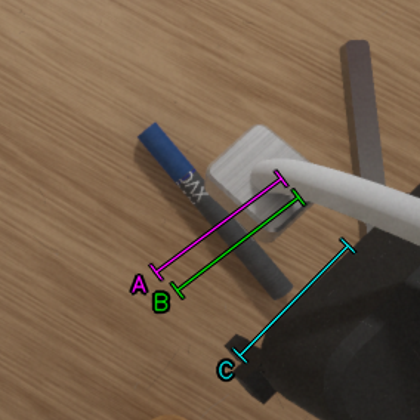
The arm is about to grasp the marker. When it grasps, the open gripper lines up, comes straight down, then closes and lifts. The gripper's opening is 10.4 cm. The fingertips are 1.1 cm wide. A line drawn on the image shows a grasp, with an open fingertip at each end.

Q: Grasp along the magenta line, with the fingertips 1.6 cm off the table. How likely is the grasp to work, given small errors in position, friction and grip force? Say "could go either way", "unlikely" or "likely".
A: unlikely
